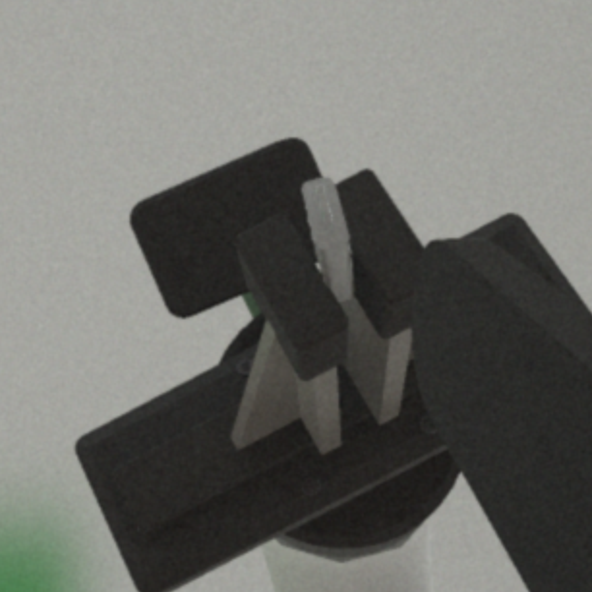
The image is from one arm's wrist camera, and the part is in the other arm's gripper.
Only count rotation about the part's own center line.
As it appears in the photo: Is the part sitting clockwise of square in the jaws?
Yes

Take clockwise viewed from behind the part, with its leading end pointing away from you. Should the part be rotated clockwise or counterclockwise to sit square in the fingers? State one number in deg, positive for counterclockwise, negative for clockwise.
-16
